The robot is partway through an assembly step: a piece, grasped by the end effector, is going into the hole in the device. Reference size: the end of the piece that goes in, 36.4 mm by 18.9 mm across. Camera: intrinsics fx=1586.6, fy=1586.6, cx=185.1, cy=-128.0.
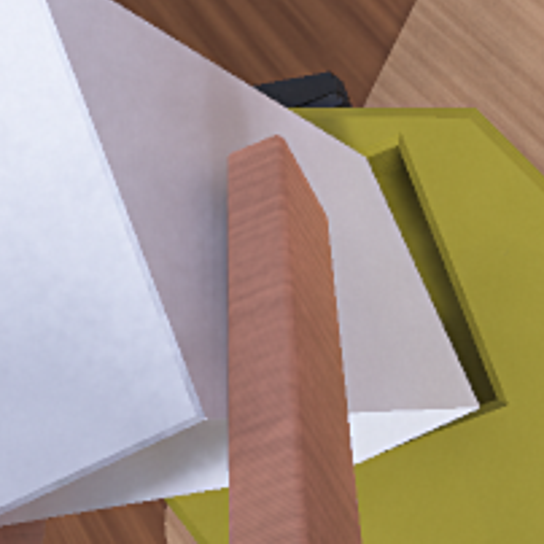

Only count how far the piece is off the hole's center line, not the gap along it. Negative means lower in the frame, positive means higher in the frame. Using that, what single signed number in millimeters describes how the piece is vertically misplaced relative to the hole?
-2.6 mm
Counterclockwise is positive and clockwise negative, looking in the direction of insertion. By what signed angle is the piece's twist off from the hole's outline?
+4°
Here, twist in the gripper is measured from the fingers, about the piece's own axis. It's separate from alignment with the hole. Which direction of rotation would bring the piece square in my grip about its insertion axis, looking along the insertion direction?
Clockwise
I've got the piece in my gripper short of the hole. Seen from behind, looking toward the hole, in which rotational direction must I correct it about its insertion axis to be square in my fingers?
Clockwise
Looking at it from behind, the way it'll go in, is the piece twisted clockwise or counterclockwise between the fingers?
counterclockwise
